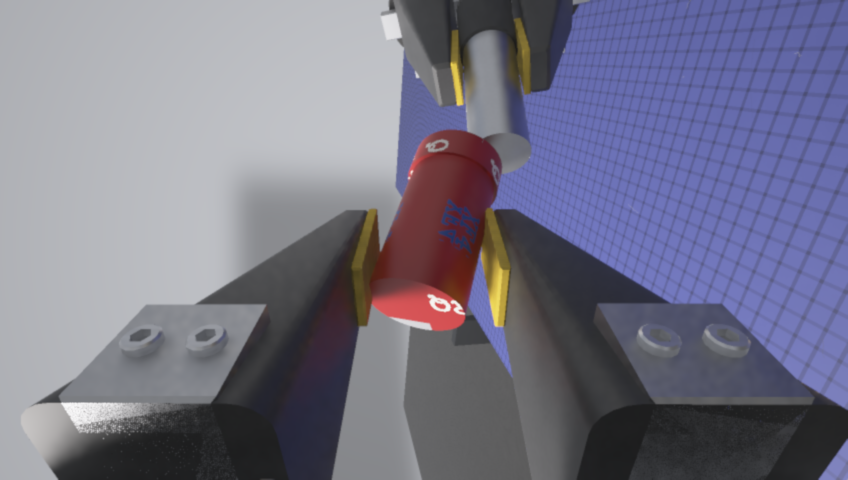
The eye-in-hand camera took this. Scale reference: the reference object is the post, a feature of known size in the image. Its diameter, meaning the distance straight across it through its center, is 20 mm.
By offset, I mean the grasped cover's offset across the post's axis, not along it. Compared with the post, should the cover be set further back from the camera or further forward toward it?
Further back

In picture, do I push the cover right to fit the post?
Yes

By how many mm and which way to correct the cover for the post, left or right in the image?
13 mm right

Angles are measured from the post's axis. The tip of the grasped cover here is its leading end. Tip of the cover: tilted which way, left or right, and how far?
14° to the right

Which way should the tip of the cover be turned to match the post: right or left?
Left

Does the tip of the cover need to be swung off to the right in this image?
No.

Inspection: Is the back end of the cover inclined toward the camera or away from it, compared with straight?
The back end is inclined 8° toward the camera.

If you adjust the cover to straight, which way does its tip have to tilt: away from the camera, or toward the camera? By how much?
Toward the camera, 8 degrees

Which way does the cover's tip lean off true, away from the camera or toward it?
Away
